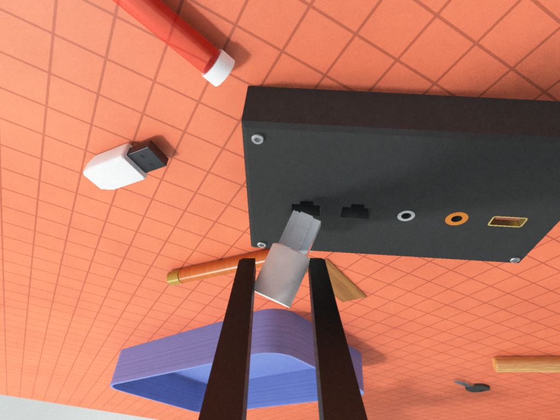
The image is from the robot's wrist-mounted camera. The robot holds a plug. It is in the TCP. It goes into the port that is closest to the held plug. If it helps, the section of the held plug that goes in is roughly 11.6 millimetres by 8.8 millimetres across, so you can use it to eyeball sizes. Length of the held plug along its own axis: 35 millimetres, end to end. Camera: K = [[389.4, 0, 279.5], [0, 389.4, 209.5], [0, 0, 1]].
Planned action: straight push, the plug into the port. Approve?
No. Swing the plug's rear end 22° right and 21° toward the camera, pivoting on its tip. Move the plug 0.7 mm left and 3.4 mm away from the camera. Then guide it straight in.
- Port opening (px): (306, 210)
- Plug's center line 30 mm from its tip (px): (275, 287)
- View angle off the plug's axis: 75°
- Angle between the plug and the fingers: 44°
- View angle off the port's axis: 52°
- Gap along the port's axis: 6.5 mm
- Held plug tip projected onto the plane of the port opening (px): (307, 204)
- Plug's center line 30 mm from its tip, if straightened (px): (306, 285)
